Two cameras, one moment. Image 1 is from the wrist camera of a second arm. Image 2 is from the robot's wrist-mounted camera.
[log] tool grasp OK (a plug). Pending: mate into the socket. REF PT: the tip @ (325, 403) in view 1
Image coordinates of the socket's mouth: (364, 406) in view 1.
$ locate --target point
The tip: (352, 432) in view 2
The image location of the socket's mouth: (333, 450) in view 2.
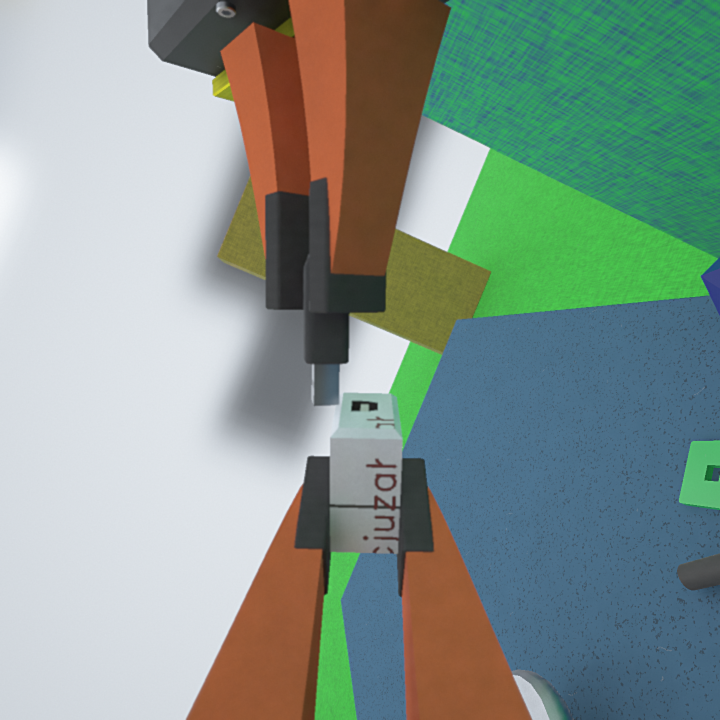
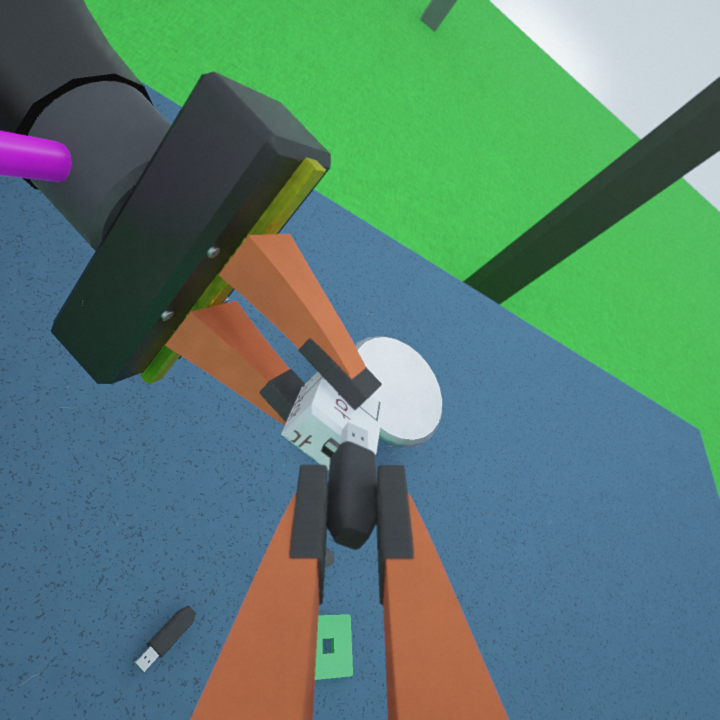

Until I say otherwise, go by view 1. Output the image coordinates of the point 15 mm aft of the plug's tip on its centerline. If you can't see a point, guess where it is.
(325, 350)

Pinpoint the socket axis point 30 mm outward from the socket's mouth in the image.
(366, 302)

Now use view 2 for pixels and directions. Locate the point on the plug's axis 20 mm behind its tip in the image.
(352, 474)

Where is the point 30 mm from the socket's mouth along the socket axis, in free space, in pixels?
(317, 509)

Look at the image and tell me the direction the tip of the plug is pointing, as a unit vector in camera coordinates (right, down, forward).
[-0.01, -0.54, 0.84]

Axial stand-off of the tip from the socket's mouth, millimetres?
0.7 mm

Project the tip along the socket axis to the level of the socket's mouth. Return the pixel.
(352, 431)

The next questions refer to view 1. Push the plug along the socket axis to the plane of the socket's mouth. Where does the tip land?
(325, 405)

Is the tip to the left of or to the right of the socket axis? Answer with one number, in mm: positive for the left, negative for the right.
11.2

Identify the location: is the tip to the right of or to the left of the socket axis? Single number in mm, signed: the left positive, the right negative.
11.2

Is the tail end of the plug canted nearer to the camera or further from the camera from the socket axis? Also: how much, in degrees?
9 degrees further

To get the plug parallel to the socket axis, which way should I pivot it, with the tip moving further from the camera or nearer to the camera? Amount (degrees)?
9 degrees further

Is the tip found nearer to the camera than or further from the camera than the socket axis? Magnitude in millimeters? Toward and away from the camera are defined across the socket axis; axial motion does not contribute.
0.3 mm further

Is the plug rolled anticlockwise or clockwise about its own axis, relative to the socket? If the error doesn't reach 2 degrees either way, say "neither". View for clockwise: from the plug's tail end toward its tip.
anticlockwise

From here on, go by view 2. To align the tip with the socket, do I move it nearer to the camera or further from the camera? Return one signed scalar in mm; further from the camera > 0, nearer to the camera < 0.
9.9

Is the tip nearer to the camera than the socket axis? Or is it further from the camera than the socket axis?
nearer
